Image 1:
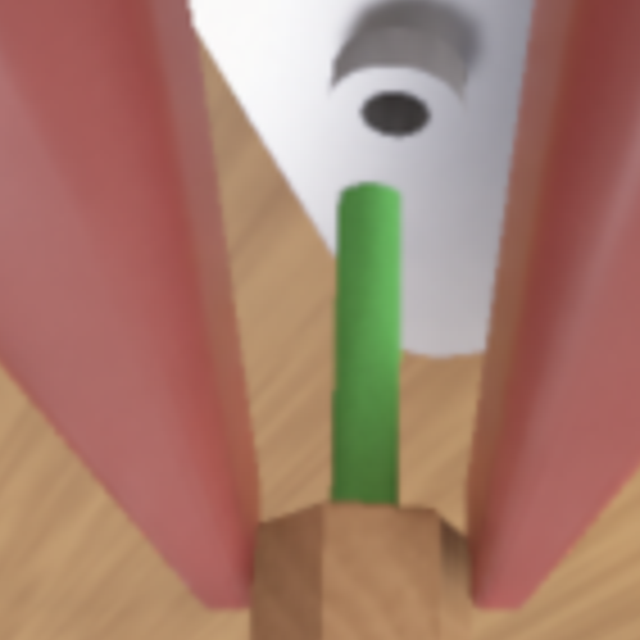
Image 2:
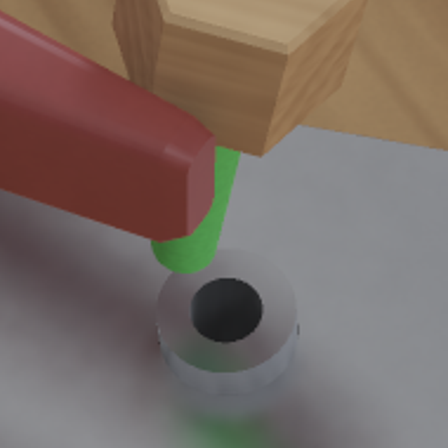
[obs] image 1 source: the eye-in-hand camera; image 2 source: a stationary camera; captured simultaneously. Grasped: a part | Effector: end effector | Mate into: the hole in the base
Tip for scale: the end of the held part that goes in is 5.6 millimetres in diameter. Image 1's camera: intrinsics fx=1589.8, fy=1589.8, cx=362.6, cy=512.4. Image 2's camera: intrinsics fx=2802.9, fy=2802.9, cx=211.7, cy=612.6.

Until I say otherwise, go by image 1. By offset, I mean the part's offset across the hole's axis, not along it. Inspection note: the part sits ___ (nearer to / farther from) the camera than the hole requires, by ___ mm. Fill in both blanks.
Nearer to, 2.7 mm
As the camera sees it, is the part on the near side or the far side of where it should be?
the near side
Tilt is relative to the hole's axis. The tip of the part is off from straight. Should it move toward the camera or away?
away
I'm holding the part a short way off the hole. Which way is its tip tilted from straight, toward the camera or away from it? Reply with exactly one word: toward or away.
toward
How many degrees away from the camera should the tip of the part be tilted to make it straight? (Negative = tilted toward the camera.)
9°
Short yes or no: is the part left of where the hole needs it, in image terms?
Yes
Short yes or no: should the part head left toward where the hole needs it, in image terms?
No
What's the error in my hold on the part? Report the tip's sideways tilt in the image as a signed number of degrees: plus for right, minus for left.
-4°
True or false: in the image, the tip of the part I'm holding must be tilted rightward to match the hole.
True
